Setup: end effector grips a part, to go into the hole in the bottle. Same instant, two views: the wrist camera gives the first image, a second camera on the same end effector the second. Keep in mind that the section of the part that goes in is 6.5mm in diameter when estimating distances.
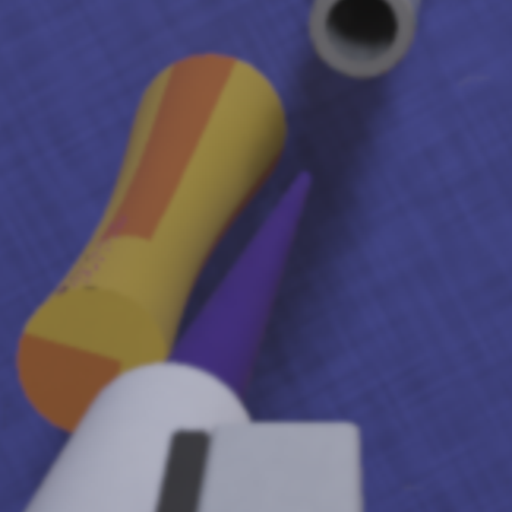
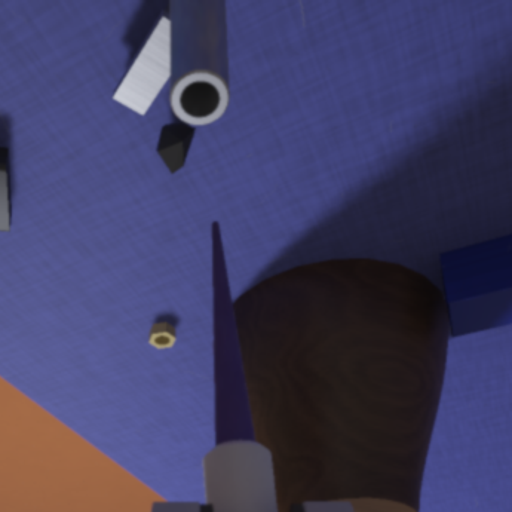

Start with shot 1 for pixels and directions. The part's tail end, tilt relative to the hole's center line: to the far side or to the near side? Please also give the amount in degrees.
near side, 1°
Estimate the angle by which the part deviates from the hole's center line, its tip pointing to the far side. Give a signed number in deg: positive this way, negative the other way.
1
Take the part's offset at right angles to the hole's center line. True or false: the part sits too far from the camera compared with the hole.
True
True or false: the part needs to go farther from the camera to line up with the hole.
False
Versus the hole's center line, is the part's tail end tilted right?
no
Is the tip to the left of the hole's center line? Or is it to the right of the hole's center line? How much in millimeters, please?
left, 1 mm
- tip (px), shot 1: [304, 179]
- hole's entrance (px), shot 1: [361, 25]
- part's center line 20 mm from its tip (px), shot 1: [256, 275]
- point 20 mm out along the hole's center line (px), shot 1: [343, 87]
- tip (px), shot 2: [215, 223]
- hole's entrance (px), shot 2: [199, 99]
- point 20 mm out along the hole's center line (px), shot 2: [201, 176]
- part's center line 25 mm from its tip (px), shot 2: [226, 347]
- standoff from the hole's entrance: 34 mm
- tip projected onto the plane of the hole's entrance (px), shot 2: [211, 84]
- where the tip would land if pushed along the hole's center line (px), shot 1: [343, 54]
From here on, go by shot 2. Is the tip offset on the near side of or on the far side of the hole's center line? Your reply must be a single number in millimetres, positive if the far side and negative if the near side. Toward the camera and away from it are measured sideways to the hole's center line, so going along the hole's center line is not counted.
-3
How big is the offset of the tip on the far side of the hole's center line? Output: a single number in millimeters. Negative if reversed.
-3
